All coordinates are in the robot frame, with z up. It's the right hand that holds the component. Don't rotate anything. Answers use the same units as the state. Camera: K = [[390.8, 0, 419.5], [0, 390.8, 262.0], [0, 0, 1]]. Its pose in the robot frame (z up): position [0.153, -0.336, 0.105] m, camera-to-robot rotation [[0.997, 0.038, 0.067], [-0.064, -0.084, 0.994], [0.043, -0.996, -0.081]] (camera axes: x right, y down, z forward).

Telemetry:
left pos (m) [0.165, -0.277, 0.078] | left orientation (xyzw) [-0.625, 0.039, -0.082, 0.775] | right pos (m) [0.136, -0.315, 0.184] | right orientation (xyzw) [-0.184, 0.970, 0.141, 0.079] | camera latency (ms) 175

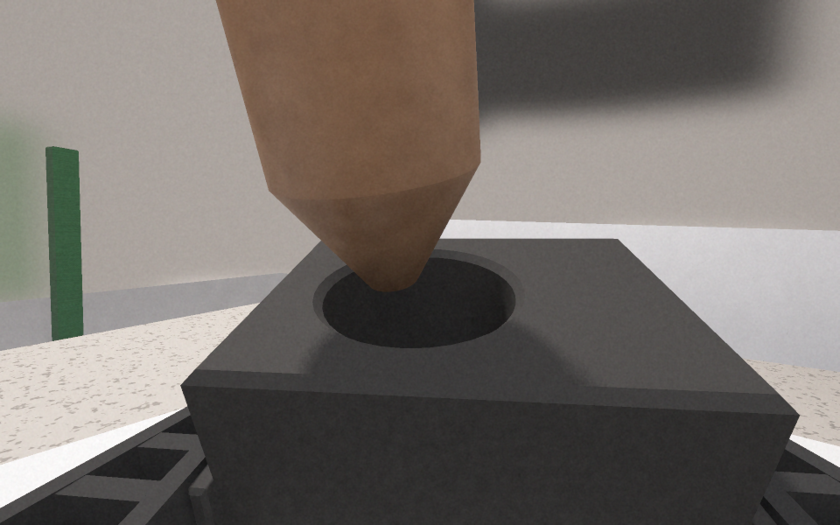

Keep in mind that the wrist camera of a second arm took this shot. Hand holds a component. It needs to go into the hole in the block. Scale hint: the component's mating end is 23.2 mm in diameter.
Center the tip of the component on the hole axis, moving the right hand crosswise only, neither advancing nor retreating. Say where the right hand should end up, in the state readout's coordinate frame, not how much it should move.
[0.139, -0.314, 0.185]
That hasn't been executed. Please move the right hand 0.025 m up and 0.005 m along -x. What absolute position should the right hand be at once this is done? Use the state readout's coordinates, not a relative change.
[0.131, -0.315, 0.209]
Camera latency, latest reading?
175 ms
